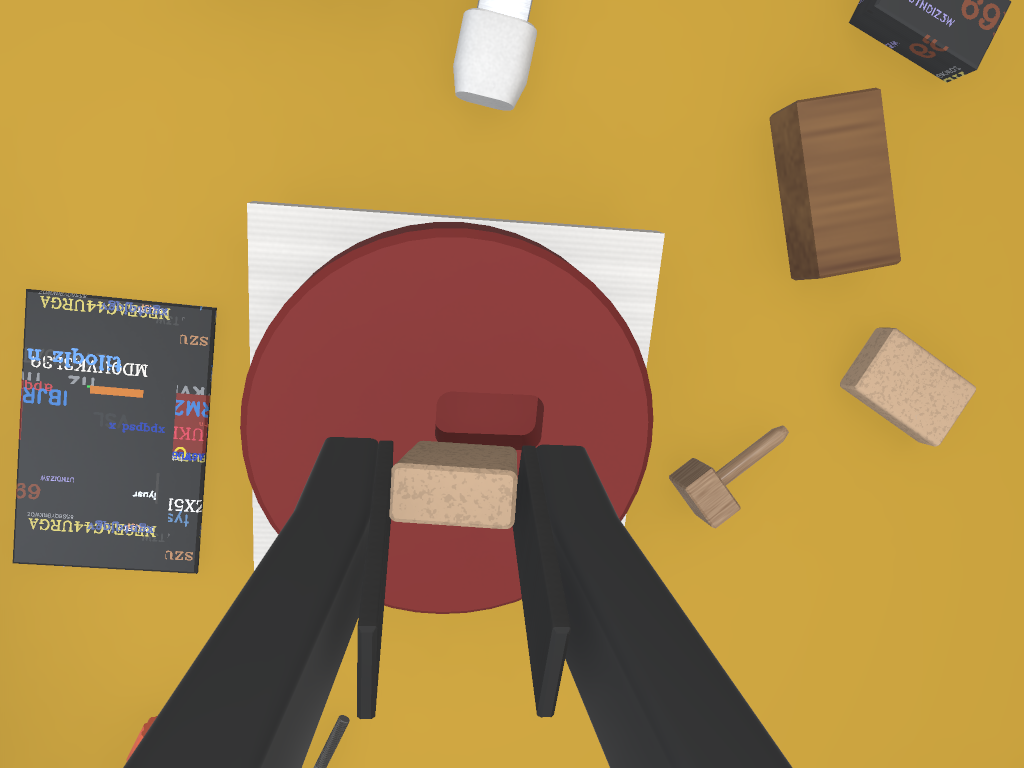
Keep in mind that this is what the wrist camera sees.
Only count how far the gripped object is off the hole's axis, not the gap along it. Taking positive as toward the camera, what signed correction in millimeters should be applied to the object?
+1.4 mm
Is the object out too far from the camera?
Yes
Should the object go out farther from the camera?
No
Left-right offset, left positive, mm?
6.1 mm
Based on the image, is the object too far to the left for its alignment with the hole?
Yes
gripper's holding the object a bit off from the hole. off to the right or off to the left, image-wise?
to the left
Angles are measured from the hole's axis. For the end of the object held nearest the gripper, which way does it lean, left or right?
left
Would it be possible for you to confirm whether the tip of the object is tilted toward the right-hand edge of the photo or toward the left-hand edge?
It is tilted toward the right-hand edge.
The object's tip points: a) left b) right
b
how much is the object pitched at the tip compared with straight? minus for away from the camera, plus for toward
-16°
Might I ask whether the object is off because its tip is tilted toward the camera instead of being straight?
No
